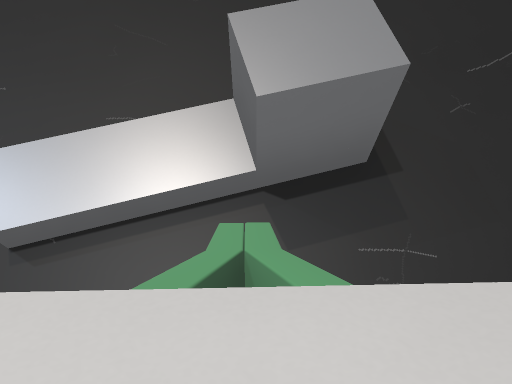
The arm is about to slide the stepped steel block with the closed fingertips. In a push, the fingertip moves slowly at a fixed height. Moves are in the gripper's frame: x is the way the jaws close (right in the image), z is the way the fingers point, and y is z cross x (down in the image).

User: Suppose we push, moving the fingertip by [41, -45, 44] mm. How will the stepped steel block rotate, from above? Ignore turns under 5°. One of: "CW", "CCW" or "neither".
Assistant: CCW
